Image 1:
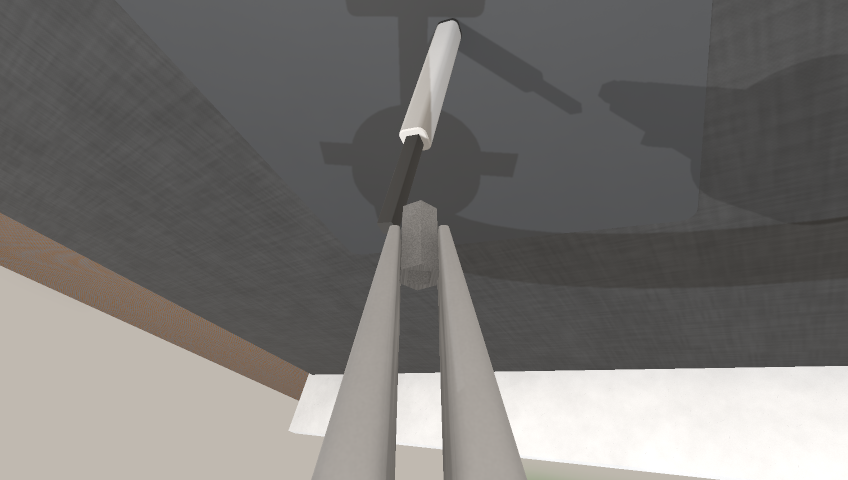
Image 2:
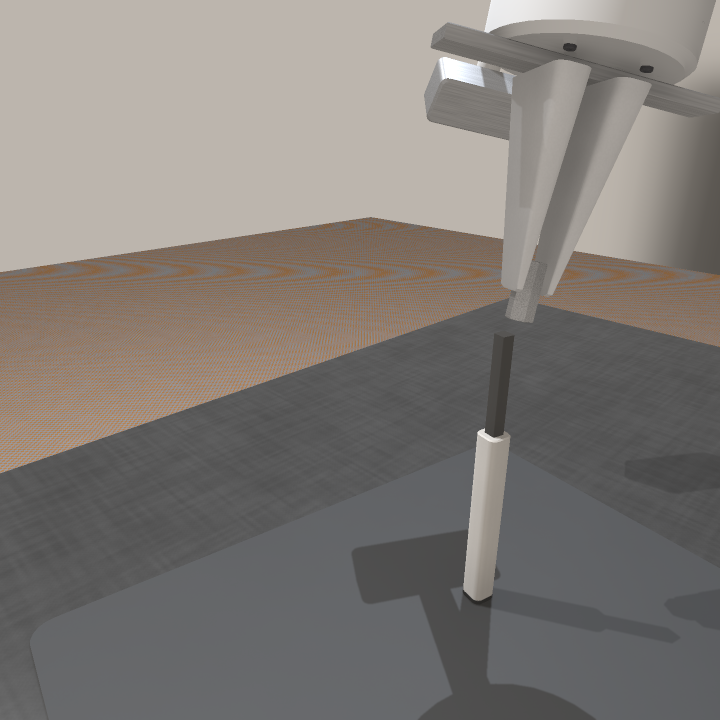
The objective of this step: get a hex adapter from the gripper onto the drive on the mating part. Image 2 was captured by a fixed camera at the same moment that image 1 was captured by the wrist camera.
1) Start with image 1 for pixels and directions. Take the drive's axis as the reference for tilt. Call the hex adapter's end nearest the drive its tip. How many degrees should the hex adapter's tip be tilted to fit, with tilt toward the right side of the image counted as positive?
10°
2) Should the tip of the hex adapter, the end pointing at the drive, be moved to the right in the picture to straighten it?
Yes
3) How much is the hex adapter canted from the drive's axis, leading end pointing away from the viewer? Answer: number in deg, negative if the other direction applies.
+9
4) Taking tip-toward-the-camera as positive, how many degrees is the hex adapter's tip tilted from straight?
-9 degrees
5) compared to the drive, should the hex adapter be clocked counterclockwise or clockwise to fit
counterclockwise
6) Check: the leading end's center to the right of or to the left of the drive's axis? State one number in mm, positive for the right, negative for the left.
+9
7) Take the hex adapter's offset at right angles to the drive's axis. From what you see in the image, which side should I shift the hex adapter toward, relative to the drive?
The left
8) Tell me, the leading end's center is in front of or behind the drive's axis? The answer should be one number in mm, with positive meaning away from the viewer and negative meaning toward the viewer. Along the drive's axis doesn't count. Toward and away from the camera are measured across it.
-15
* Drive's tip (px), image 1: (387, 228)
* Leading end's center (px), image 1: (419, 213)
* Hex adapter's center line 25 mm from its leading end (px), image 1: (419, 272)
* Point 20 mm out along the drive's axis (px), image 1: (373, 274)
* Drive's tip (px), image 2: (504, 334)
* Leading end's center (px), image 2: (518, 319)
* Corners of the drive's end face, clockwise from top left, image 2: (493, 333), (504, 330), (515, 334), (504, 337)
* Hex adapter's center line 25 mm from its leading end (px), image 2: (532, 265)
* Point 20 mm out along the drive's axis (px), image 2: (509, 289)
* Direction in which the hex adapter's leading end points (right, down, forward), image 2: [-0.18, 0.96, 0.23]
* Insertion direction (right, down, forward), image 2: [-0.01, 0.93, 0.38]
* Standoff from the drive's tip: 2 mm
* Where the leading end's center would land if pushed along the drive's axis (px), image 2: (518, 323)
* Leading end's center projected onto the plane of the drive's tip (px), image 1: (420, 210)
